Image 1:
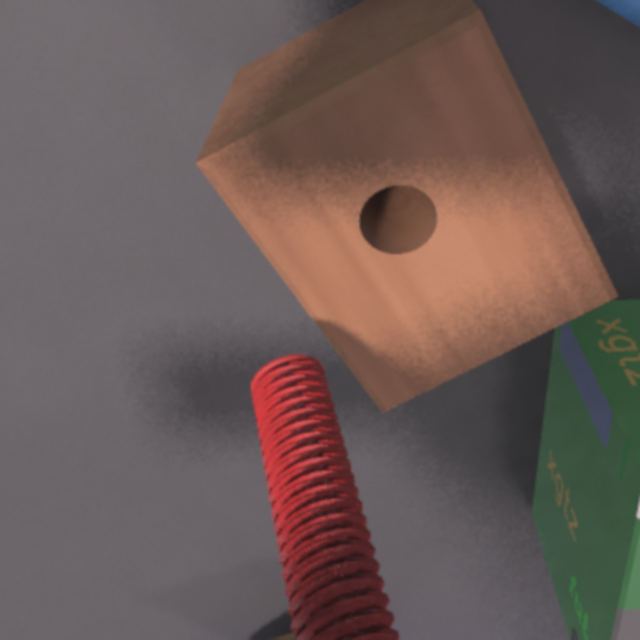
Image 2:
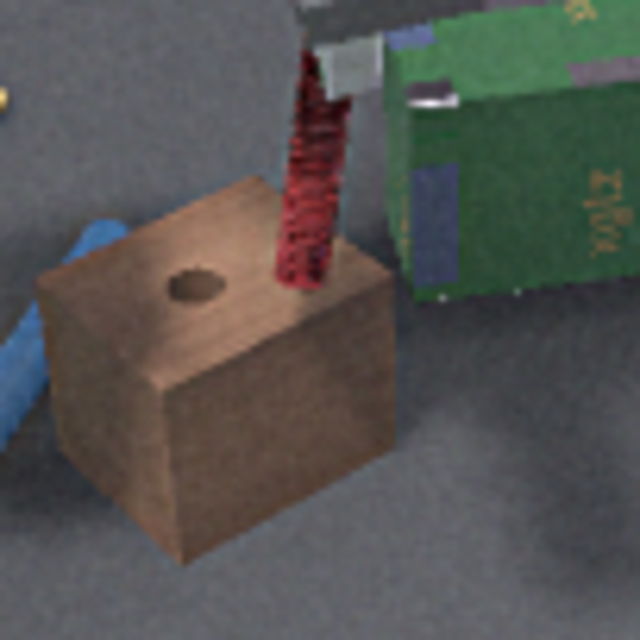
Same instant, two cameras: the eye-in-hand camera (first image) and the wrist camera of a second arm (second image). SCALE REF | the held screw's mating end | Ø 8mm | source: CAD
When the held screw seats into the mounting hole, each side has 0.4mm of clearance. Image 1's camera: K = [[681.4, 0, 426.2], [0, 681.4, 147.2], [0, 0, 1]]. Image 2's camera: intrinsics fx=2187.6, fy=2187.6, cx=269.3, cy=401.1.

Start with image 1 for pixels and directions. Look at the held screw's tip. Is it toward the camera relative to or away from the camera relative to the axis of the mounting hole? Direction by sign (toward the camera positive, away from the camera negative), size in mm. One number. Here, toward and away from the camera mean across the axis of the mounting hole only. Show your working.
Image 1: tip at (287, 378), mounting hole at (398, 220)
Image 2: tip at (300, 280), mounting hole at (195, 286)
Let g be the gap along the axis, d the offset away from image 1's camera, and s the offset to the right in image 1
s ≈ -12.3 mm
In image 1 it looks 14.3 mm out along the axis: 0.49 g + 0.86 d + 0.14 s = 14.3
In image 2 it looks -0.6 mm out along the axis: 0.8 g + 0.03 d + 0.6 s = -0.6
Solving: g = 7.9 mm, d = 14.1 mm
So: -14.1
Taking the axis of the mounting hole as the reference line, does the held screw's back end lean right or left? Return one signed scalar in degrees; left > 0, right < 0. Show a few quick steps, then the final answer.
Tip at (287, 378)
20 mm back along its center line: (331, 571)
If it were straight, that would be at (271, 554)
The difference has a component of 56.9 px right
At about 12.53 px/mm, that's 56.9 / 12.53 = 4.5 mm
Its back end leans asin(4.5 / 20) = 13° that way, so its tip points left
So: -13
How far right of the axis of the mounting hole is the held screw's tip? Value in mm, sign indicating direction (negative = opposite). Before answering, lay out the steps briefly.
Tip at (287, 378), mounting hole at (398, 220)
Gap along the axis ≈ 8.0 mm
Pushed straight in, it lands at (292, 330)
Its miss has a component of 108.9 px left
Scale that way ≈ 8.85 px/mm
Offset = 108.9 / 8.85 = 12.3 mm
So: -12.3
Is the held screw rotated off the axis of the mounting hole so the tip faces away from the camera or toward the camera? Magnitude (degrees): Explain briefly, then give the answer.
If it were straight, the held screw would be seen about 41° from end-on
It's seen about 53° from end-on
Its back end leans 53 - 41 = 12° away from the camera, so its tip points toward the camera
So: Toward, 12 degrees
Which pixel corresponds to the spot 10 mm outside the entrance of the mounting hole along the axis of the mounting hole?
(407, 270)
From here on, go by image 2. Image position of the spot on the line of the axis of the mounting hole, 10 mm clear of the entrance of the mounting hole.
(189, 230)
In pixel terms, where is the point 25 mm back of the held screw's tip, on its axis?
(322, 108)
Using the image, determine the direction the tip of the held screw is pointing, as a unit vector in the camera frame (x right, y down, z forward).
[-0.11, 0.90, 0.43]
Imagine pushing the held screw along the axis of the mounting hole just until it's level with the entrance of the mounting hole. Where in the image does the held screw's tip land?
(303, 325)
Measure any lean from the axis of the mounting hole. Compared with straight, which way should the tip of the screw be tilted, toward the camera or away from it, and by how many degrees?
Away from the camera, 14°
